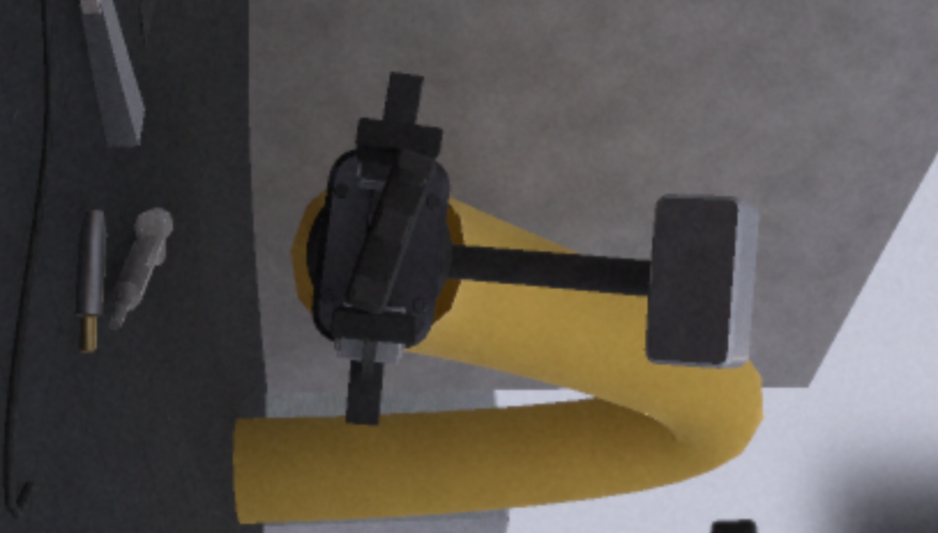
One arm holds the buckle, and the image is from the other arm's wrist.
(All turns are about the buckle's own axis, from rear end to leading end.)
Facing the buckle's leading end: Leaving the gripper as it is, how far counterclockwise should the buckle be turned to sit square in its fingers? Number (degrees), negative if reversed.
13

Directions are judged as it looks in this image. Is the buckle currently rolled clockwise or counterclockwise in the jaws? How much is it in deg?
Clockwise, 13 degrees

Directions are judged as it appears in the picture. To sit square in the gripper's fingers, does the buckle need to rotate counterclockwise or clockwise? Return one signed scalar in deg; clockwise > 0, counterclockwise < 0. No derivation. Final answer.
-13

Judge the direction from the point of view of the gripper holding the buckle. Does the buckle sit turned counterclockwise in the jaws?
Yes
